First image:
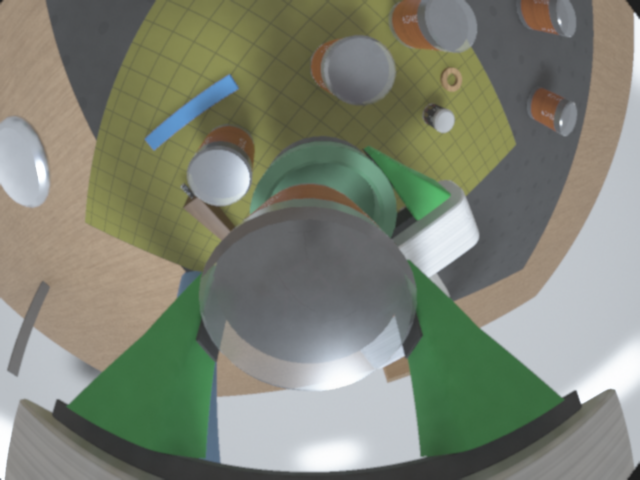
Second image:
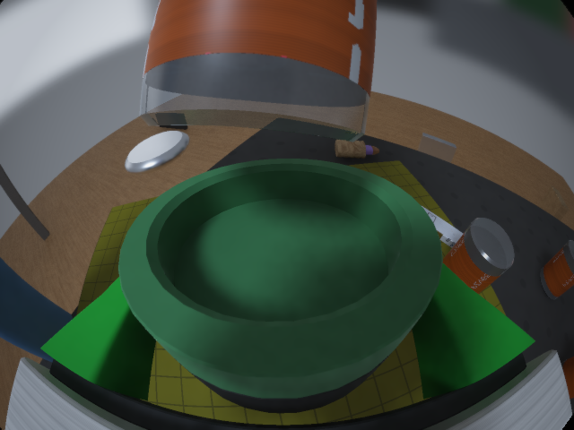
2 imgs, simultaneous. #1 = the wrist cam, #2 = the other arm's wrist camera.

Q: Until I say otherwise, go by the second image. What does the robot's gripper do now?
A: Swing the grasped container's rear end 9.5° left and 9.0° closer to the camera, pivoting on its leading end. Shift the grasped container 4.8 mm right and 5.4 mm closer to the camera. Then push it straight in.
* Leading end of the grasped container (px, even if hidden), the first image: [309, 238]
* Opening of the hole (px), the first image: [324, 220]
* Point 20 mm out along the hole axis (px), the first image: [326, 241]
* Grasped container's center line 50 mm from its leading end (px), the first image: [307, 296]
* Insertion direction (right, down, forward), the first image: [-0.01, -0.51, 0.86]
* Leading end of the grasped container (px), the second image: [251, 128]
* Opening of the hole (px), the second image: [277, 205]
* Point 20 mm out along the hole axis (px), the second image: [273, 119]
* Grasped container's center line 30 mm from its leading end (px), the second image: [267, 12]
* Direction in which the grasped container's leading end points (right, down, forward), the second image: [-0.12, 0.92, 0.37]
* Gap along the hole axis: 17.8 mm
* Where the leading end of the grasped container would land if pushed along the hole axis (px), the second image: [257, 196]
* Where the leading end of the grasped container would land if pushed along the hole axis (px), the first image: [310, 220]
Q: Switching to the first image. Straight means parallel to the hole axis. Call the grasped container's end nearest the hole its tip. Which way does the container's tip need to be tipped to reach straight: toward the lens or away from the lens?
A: Toward the lens, by 13.1°.
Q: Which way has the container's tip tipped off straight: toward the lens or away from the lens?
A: Away from the lens, by 13.1°.
